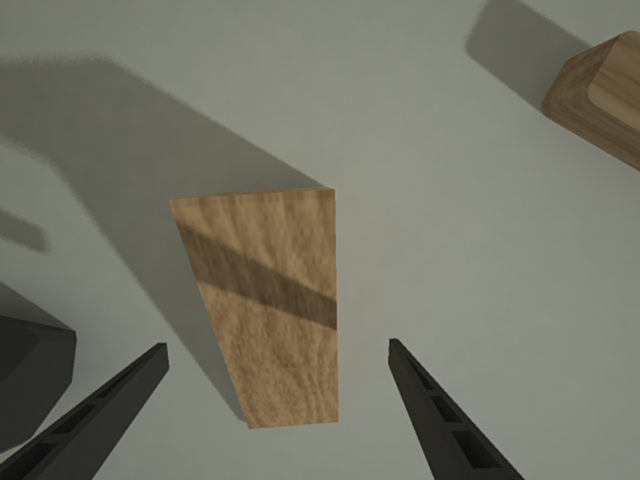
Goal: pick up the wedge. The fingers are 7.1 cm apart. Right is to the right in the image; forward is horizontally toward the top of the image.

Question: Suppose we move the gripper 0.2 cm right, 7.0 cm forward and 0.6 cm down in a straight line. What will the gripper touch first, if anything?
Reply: Nothing
